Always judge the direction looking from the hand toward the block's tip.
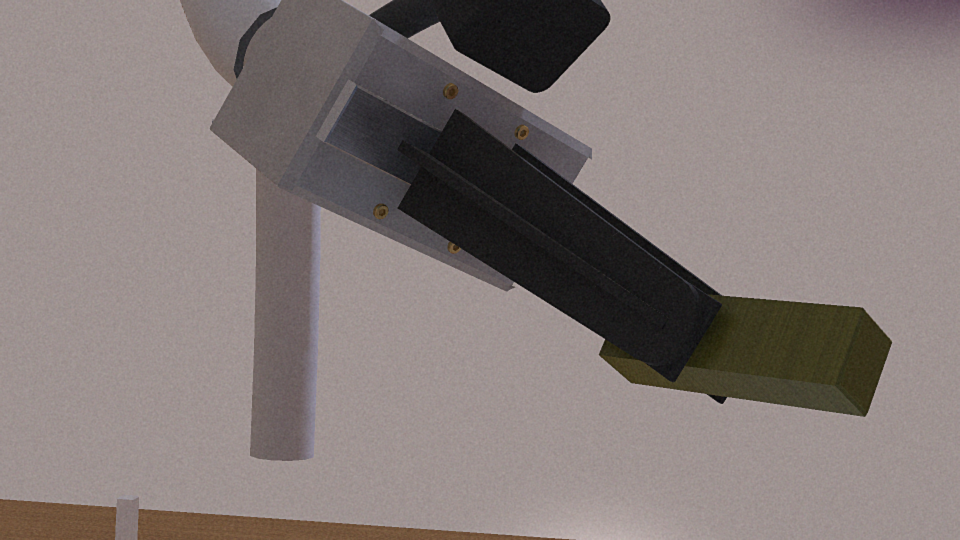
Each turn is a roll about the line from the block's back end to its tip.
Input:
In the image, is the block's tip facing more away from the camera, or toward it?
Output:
Toward
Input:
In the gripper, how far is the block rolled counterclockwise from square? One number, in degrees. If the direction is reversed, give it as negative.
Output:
12.5
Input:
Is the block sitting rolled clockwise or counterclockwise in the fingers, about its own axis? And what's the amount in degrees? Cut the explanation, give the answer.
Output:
Counterclockwise, 12.5°
